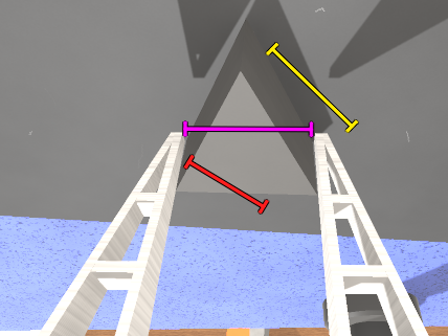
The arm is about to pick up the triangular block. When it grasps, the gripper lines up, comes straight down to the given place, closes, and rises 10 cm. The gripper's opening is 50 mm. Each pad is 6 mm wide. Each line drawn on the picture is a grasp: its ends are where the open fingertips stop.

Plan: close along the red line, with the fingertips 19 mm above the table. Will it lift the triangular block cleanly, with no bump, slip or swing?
No
